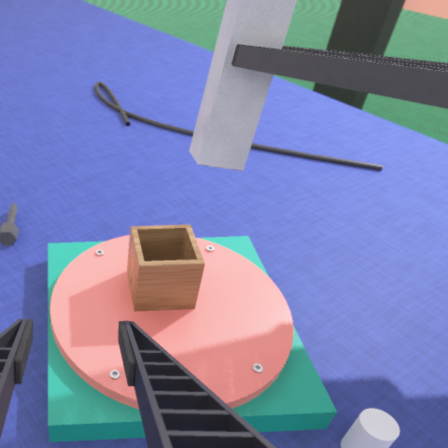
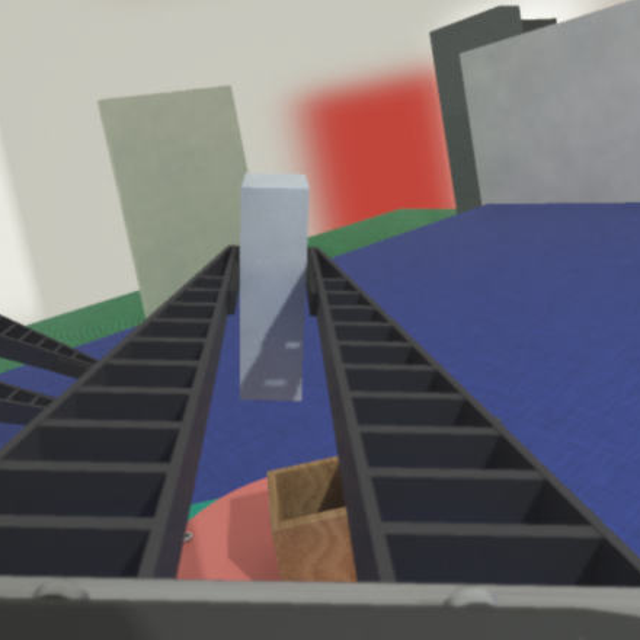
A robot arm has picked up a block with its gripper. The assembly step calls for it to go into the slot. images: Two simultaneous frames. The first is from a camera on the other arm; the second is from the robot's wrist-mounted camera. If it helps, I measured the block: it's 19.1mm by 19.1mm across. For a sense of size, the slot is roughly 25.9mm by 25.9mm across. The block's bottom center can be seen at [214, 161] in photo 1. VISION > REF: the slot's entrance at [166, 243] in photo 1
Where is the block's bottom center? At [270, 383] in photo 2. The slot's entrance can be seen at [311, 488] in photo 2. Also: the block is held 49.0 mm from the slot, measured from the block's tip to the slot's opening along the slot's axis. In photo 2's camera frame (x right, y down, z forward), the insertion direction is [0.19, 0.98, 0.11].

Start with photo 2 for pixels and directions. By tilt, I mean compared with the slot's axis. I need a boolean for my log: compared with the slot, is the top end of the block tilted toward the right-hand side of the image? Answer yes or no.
yes
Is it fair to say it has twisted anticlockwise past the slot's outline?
No
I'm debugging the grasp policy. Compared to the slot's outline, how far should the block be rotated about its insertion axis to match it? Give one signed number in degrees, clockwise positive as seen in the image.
-5°
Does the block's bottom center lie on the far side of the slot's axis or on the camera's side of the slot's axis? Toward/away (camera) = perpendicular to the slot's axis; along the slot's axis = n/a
camera's side
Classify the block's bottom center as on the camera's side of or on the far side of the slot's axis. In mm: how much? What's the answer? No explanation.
camera's side, 13.9 mm
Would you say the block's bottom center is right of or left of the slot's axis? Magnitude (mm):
left, 6.8 mm
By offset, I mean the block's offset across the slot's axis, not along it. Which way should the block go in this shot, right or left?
It should go right.
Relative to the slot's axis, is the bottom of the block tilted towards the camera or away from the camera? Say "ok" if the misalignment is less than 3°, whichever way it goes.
away
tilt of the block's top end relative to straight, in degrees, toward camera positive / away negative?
+9°
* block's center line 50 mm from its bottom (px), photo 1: [252, 29]
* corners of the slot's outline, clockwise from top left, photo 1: [136, 229], [186, 227], [197, 259], [144, 261]
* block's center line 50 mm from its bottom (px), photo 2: [273, 238]
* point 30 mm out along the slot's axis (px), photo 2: [296, 412]
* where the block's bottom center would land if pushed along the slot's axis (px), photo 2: [298, 519]
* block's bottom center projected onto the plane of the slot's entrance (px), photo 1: [196, 251]
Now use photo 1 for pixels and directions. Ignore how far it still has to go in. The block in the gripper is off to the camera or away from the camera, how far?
To the camera, 2.0 mm.
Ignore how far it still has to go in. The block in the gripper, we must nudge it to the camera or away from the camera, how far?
Away from the camera, 2.0 mm.
